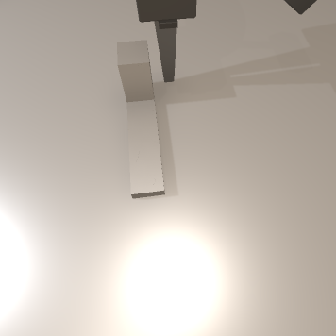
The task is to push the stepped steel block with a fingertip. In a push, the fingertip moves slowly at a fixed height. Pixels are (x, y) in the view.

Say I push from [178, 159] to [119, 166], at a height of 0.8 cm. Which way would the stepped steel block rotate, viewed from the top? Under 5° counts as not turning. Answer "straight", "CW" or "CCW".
CW
